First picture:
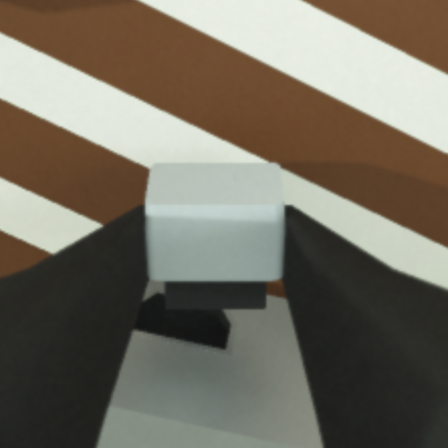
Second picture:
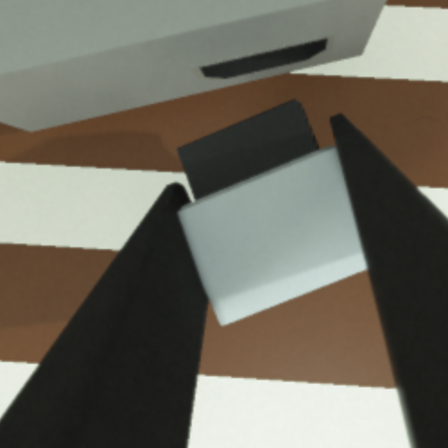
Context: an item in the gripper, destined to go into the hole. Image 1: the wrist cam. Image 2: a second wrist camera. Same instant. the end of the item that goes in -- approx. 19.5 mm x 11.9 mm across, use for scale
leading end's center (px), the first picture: (215,290)
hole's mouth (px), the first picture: (183,318)
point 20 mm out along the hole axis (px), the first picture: (195,243)
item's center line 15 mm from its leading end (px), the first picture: (215,230)
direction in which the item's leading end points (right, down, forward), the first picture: [0.00, 0.85, 0.53]
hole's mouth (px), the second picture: (265,61)
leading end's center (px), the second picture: (243,126)
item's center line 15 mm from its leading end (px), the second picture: (278,217)
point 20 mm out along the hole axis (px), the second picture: (294,185)
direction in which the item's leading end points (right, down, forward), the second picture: [-0.37, -0.90, 0.23]
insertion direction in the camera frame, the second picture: [-0.22, -0.95, 0.23]
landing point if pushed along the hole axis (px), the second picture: (231,69)
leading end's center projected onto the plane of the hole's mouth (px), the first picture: (209,324)
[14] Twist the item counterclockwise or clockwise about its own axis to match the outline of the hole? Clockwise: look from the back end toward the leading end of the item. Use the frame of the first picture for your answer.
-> clockwise
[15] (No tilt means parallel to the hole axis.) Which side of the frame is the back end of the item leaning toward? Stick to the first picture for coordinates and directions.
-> Left
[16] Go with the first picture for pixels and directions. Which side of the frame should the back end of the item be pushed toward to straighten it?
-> Right
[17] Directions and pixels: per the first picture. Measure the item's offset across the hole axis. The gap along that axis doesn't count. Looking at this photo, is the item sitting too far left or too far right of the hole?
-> It's sitting too far right.
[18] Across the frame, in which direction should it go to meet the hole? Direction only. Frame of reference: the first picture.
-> left
